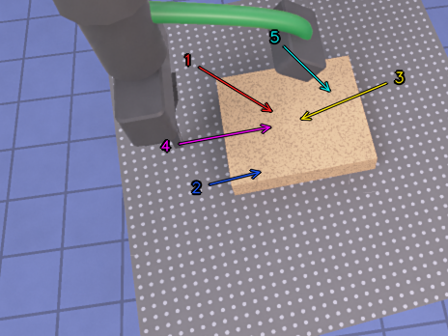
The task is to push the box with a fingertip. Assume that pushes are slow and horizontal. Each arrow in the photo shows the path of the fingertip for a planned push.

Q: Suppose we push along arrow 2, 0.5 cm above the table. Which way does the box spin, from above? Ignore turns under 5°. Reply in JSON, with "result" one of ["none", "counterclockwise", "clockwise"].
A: {"result": "counterclockwise"}
